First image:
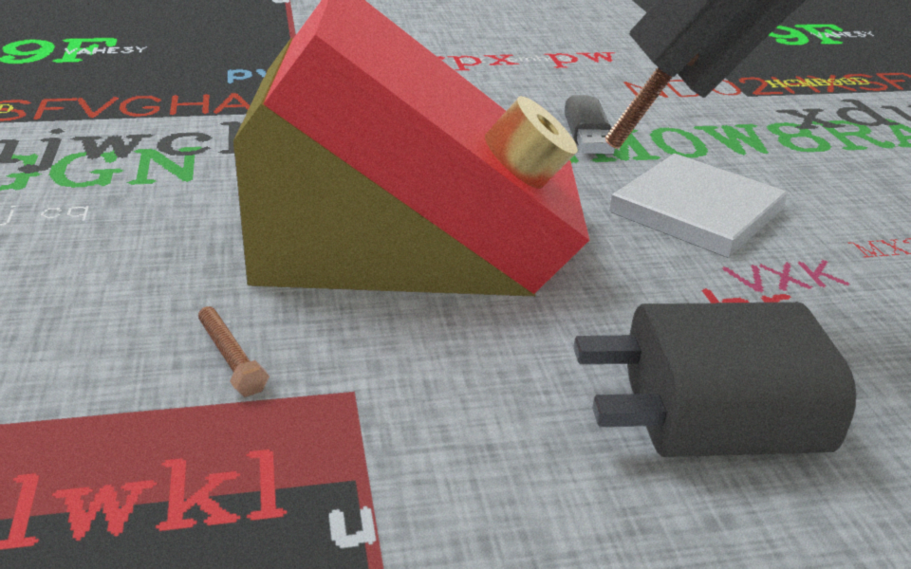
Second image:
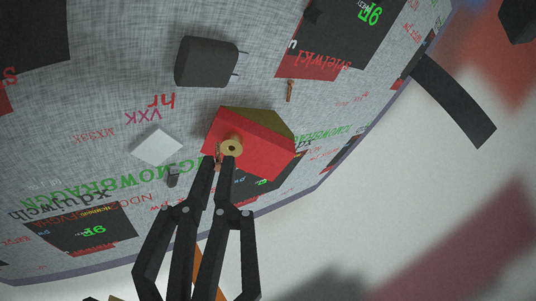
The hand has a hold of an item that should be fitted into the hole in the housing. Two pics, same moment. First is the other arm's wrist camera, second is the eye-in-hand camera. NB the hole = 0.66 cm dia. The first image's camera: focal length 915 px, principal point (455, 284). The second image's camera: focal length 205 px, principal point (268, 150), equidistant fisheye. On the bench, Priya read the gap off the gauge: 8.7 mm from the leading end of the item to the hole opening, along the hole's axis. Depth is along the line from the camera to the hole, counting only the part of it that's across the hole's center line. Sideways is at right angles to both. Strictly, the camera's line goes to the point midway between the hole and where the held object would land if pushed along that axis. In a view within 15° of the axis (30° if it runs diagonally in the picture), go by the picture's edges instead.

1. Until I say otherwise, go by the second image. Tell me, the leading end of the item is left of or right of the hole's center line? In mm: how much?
Left, 13.4 mm
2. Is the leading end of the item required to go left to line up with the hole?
No
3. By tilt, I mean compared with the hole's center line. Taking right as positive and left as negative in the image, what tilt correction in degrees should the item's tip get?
12°
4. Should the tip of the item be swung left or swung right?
It should be swung right.
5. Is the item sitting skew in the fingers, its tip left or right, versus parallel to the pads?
Left
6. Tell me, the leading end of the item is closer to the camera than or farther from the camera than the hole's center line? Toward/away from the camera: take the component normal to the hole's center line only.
Closer
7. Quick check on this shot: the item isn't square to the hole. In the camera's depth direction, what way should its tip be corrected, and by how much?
Toward the camera, 5°
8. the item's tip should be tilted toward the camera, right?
yes
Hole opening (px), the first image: (547, 124)
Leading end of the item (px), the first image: (612, 143)
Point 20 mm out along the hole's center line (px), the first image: (598, 70)
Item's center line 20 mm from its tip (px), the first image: (656, 83)
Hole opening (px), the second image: (231, 148)
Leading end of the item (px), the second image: (217, 143)
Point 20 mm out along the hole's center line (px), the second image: (227, 163)
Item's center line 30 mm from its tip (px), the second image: (218, 166)
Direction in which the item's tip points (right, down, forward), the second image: [-0.21, -0.62, 0.76]
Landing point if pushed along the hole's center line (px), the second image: (219, 137)
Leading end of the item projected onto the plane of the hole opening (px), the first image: (589, 166)
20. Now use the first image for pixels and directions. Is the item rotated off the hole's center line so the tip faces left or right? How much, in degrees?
Right, 8°
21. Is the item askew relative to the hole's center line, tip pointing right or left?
Right
